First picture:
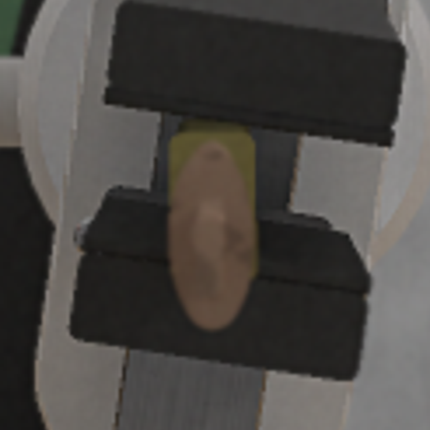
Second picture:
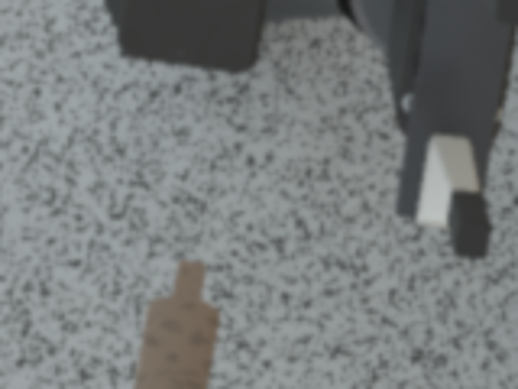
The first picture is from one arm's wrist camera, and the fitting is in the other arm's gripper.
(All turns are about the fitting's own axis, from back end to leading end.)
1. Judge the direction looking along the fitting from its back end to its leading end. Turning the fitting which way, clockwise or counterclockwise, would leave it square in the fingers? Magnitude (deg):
counterclockwise, 10°
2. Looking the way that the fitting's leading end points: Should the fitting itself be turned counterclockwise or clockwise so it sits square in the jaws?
counterclockwise
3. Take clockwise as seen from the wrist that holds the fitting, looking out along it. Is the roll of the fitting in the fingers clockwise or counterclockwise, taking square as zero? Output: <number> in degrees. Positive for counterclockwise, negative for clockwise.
-10
